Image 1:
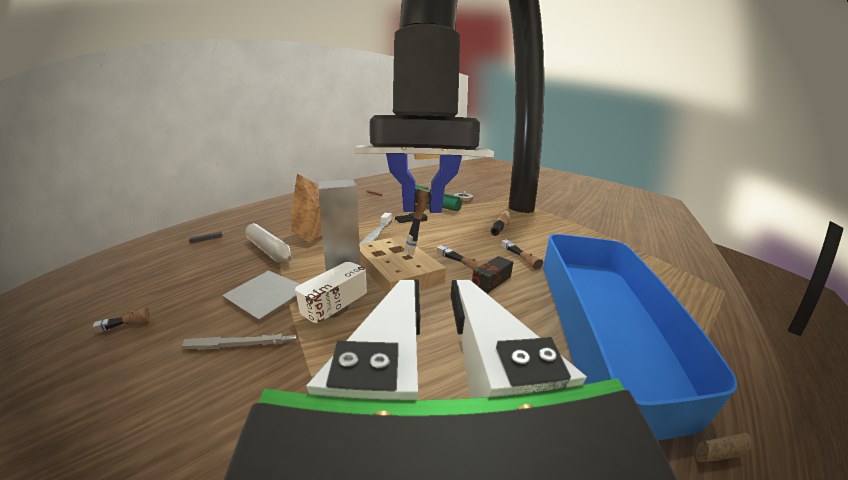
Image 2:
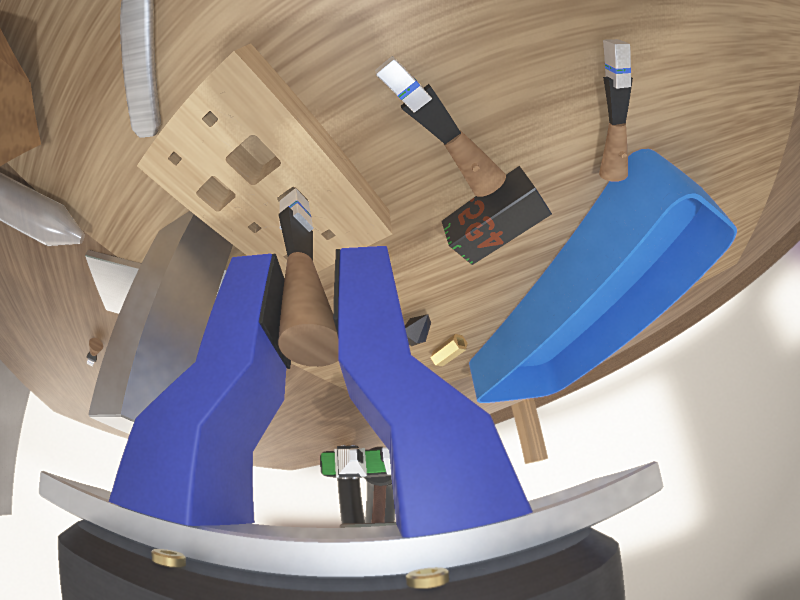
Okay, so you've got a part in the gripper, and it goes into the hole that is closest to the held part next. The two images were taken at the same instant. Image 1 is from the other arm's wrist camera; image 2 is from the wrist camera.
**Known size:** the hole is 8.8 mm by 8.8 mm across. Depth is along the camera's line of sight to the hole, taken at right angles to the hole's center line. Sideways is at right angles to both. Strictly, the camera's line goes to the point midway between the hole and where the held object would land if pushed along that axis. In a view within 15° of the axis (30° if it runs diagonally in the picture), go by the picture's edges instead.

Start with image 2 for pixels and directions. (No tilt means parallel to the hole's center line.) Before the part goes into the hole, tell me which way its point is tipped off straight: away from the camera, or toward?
Away
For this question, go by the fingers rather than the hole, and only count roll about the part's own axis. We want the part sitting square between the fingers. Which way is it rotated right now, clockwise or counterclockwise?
Right now it's rotated counterclockwise, by 30°.
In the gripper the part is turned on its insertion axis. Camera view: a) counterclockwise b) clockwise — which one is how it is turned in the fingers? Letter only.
a
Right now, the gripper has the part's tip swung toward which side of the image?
Left
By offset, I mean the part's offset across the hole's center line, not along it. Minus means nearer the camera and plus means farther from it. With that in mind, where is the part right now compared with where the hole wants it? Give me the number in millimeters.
-1.9 mm
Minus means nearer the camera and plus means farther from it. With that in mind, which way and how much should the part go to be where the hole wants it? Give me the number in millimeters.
+1.9 mm
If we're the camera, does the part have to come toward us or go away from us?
away from us
